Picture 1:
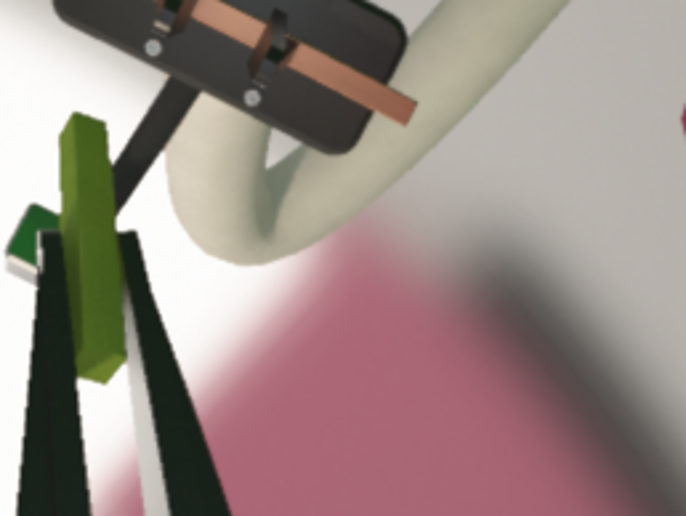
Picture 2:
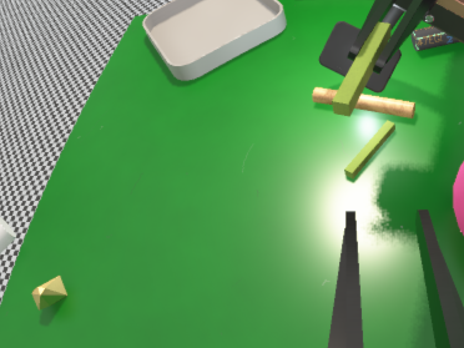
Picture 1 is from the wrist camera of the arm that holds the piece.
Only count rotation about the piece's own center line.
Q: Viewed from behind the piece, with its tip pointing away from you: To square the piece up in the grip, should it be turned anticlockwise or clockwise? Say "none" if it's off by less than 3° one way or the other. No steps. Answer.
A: anticlockwise
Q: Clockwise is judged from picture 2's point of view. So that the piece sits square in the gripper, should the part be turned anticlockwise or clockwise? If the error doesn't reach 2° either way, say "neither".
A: clockwise
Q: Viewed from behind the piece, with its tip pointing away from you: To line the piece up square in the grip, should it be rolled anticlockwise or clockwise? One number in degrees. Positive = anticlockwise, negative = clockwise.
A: 23
